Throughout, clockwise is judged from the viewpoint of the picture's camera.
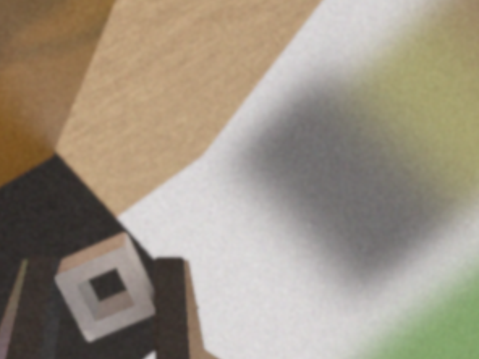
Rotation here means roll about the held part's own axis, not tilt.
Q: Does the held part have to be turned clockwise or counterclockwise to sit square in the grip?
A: clockwise
